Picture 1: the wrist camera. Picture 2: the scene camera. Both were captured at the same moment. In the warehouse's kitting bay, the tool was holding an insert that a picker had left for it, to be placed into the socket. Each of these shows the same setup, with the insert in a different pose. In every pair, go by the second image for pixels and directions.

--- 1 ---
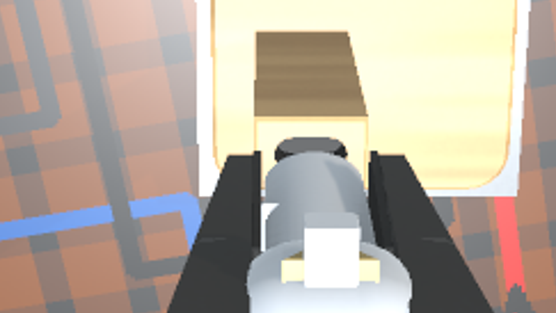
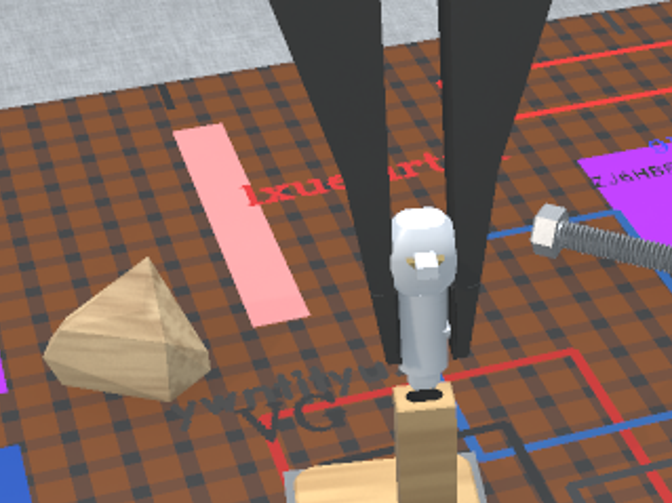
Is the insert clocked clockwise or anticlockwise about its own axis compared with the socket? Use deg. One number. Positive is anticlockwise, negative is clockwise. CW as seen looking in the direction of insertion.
0.0
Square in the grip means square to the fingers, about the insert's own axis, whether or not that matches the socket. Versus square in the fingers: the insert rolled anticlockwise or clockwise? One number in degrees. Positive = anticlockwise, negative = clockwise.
0.0
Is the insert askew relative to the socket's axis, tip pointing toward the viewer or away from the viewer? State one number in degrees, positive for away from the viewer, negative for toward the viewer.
0.0
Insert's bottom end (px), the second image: (424, 385)

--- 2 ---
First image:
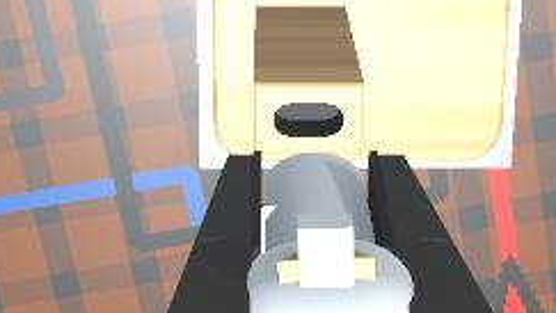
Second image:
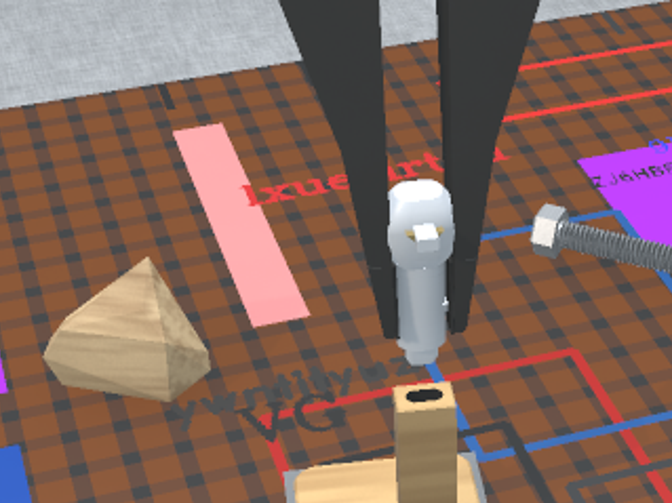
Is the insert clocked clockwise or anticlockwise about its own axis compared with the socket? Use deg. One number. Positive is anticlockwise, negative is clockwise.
+2.7
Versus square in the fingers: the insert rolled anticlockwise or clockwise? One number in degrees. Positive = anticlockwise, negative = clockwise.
+2.7
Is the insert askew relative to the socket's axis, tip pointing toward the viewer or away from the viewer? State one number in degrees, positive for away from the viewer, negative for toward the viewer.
0.0
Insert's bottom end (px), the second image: (422, 361)

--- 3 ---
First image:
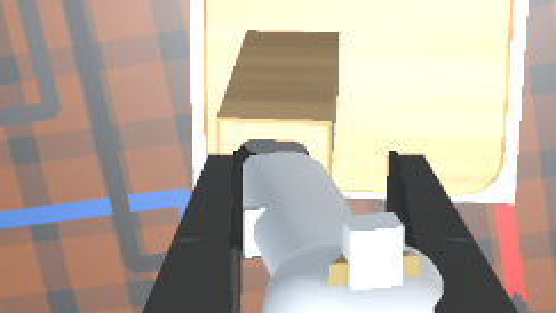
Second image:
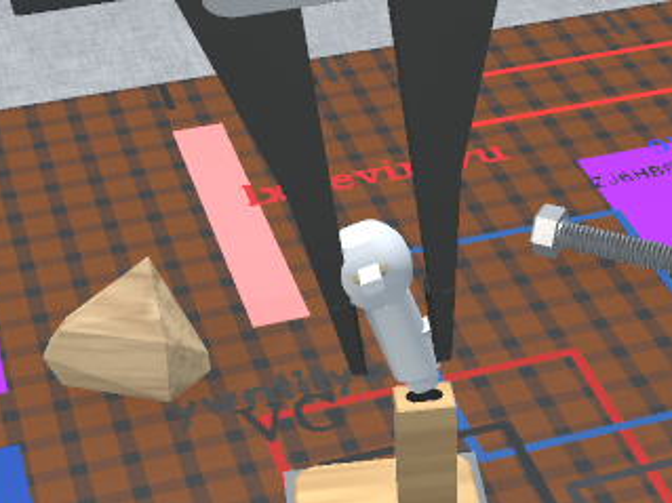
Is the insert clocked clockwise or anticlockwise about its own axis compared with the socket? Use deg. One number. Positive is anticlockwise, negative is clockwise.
0.0
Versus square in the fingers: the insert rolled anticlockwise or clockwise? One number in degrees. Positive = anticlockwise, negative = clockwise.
0.0
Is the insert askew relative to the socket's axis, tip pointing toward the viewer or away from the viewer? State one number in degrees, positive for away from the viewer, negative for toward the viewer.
+1.9
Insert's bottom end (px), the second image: (425, 387)

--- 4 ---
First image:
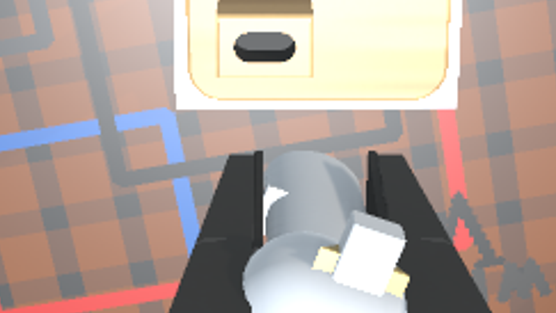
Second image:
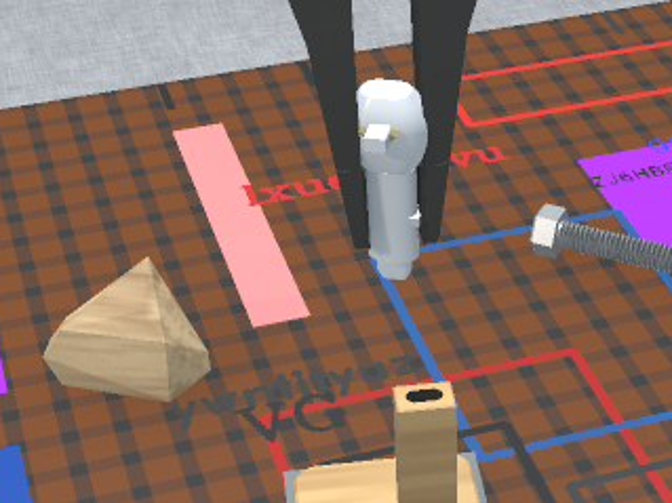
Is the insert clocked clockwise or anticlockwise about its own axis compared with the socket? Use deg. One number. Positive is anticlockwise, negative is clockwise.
-20.1
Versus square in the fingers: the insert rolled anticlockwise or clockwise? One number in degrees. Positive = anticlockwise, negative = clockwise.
-20.1
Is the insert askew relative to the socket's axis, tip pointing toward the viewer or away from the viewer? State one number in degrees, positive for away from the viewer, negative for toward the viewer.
+0.1
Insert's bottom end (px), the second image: (394, 275)

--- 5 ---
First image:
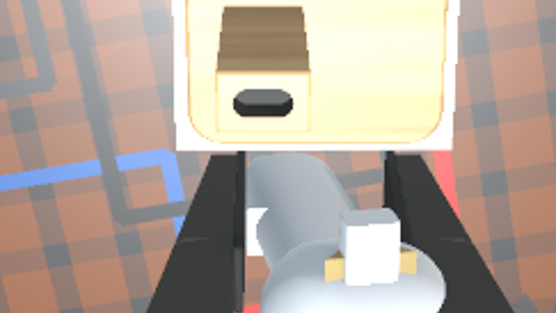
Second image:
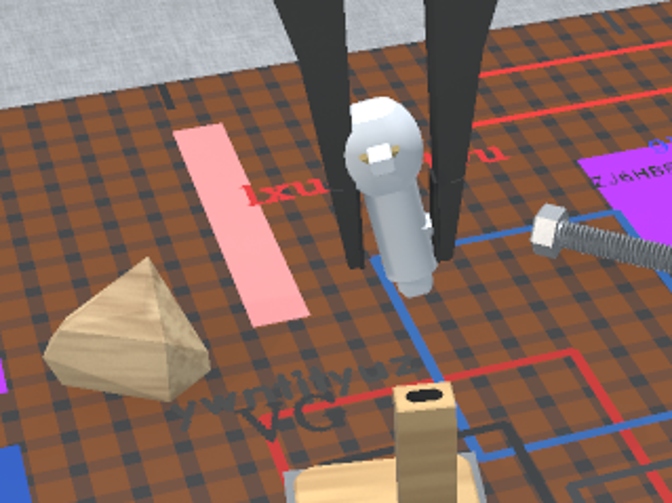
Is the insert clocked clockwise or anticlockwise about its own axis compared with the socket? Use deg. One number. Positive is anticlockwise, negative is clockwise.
0.0
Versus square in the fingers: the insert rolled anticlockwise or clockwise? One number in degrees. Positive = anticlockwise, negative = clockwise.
0.0
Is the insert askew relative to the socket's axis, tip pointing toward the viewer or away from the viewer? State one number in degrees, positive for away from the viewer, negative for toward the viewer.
+1.4
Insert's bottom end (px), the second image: (417, 292)
